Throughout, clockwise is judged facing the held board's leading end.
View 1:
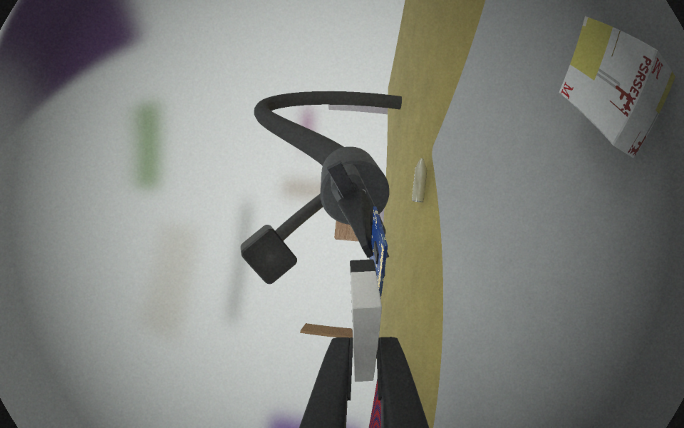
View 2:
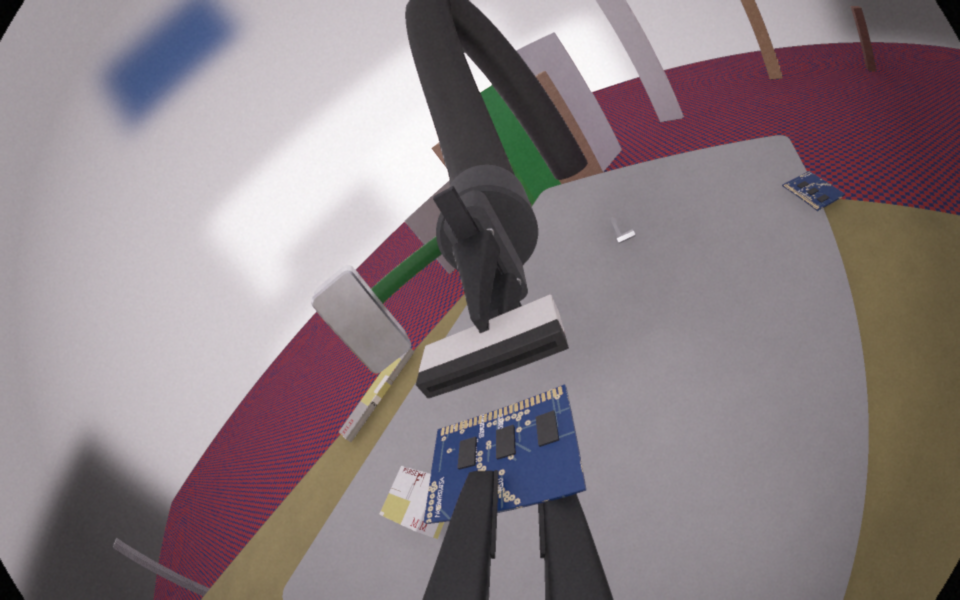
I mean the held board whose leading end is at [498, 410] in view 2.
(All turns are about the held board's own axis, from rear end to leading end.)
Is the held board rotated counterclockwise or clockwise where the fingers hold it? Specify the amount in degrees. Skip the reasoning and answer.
Clockwise, 26°
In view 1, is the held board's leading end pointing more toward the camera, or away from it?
Toward
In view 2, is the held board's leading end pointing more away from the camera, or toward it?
Away
